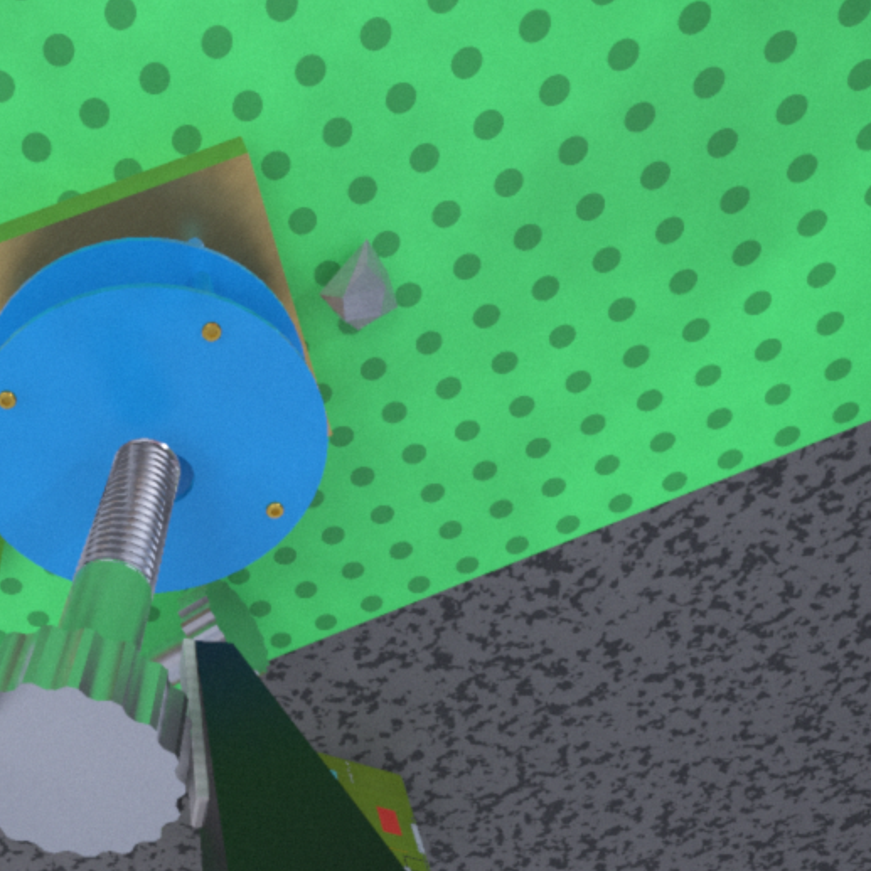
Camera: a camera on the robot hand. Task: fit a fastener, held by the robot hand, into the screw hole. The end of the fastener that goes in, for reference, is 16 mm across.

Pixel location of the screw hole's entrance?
(162, 479)
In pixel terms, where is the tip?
(147, 465)
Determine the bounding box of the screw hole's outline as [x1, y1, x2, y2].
[129, 452, 194, 505]
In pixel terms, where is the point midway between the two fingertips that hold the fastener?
(73, 646)
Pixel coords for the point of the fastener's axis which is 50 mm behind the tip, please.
(107, 609)
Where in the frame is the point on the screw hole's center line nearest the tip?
(164, 512)
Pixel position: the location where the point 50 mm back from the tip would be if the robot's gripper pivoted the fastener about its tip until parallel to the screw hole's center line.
(155, 615)
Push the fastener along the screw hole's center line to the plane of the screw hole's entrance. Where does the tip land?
(146, 433)
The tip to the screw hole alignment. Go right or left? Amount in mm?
right, 3.3 mm
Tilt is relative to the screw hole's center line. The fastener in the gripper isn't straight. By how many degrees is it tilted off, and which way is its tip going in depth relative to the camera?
2°, tip away from the camera
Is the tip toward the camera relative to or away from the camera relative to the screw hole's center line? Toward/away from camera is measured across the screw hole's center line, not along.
toward
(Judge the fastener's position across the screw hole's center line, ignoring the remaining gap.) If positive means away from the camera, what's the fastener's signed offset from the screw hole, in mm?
-13.7 mm
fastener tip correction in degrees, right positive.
-10
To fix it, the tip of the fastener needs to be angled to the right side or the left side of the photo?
It needs to be angled to the left side.
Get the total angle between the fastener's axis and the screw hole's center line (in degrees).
11 deg
